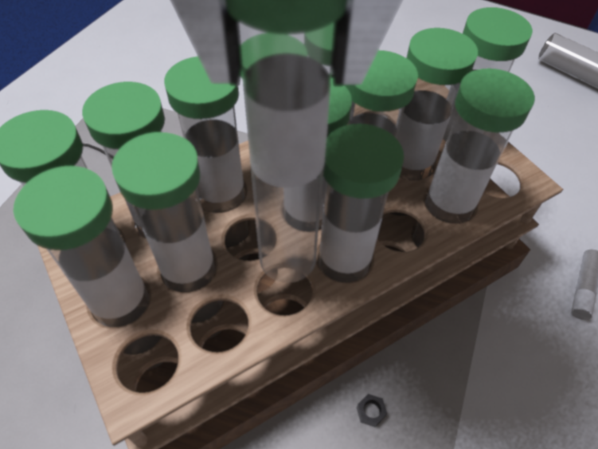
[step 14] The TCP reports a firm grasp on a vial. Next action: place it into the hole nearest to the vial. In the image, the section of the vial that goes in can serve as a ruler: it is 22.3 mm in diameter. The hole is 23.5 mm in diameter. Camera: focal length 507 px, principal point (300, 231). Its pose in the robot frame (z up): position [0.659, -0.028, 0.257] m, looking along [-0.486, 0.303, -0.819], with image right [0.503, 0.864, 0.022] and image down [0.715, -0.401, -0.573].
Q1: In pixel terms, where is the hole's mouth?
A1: (284, 288)
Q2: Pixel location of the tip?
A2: (287, 258)
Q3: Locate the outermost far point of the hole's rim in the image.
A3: (284, 264)
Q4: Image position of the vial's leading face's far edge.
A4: (287, 237)
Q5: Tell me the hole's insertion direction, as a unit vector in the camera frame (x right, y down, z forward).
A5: [-0.02, 0.57, 0.82]
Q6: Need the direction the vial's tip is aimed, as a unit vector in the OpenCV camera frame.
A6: [-0.02, 0.56, 0.83]
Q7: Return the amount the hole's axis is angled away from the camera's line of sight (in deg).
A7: 28
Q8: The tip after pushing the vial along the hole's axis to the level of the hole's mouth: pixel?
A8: (287, 277)
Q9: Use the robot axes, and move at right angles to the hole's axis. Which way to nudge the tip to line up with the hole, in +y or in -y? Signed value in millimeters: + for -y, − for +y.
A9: +3.7
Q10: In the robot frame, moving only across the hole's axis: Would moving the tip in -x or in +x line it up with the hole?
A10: +x
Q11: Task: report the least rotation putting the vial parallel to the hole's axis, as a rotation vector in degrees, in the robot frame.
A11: [0, 0, 0]
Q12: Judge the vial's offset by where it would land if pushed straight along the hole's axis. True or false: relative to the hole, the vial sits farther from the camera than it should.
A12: True
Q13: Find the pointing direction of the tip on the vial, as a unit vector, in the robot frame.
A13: [-0.01, 0.01, -1.00]
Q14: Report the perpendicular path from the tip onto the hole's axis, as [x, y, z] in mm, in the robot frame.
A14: [3.9, -3.7, 0.0]
